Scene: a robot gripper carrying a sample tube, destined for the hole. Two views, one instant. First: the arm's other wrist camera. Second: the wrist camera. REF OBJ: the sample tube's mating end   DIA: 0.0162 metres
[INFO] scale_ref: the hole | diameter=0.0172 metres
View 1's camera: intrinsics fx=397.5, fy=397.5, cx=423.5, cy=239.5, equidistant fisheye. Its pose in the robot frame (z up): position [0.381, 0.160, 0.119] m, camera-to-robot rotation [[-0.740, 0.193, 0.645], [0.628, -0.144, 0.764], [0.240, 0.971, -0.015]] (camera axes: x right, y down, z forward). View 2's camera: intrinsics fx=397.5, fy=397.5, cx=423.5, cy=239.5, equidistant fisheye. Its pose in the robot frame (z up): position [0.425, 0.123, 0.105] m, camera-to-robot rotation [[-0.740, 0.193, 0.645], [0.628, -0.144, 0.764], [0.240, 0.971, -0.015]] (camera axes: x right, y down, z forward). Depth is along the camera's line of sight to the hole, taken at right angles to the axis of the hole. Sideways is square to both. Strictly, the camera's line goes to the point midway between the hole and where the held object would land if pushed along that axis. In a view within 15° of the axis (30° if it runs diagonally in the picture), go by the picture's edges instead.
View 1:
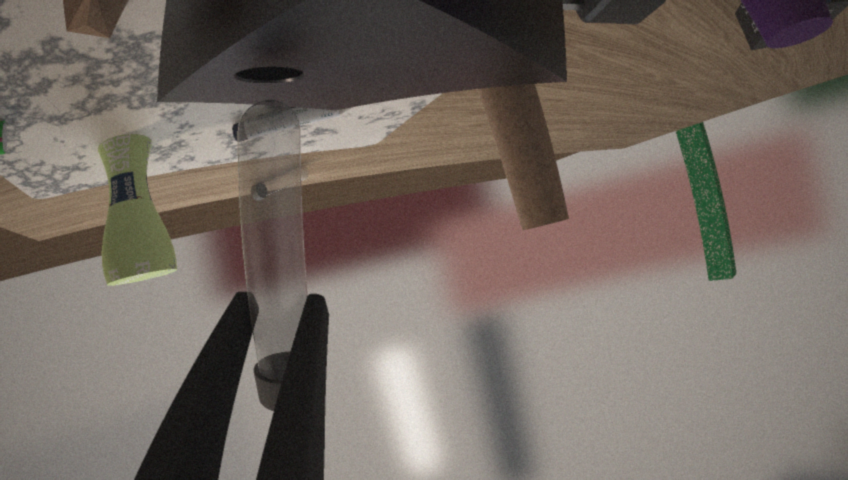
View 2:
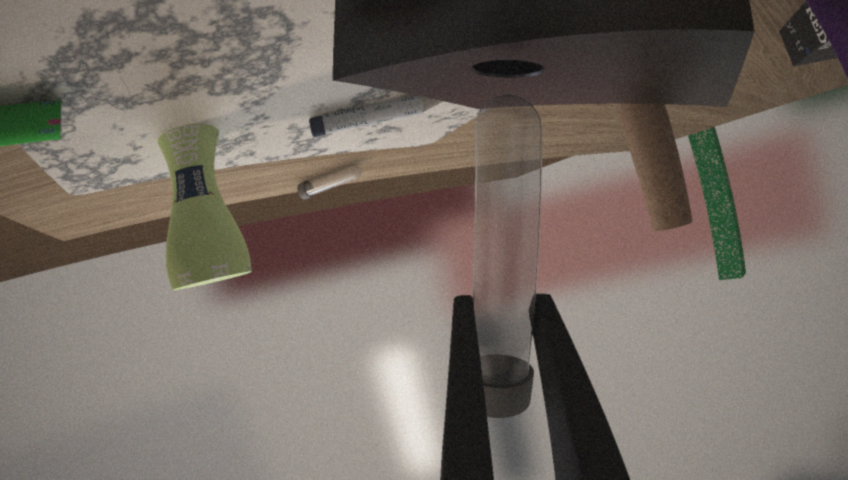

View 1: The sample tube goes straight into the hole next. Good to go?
Yes. It's lined up and straight, so slide it straight in.
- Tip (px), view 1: (269, 100)
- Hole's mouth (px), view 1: (269, 75)
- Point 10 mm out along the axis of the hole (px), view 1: (268, 113)
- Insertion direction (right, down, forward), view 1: [0.00, -0.98, -0.18]
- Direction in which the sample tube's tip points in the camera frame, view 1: [0.00, -0.98, -0.18]
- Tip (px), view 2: (508, 95)
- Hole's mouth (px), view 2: (507, 69)
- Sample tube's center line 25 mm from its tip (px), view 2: (508, 197)
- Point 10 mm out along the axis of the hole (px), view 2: (508, 109)
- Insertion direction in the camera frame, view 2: [0.00, -0.98, -0.18]
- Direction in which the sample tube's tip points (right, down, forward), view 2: [0.00, -0.98, -0.18]
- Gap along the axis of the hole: 7 mm
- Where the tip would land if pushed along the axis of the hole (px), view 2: (508, 69)
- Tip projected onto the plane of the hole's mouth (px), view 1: (269, 75)
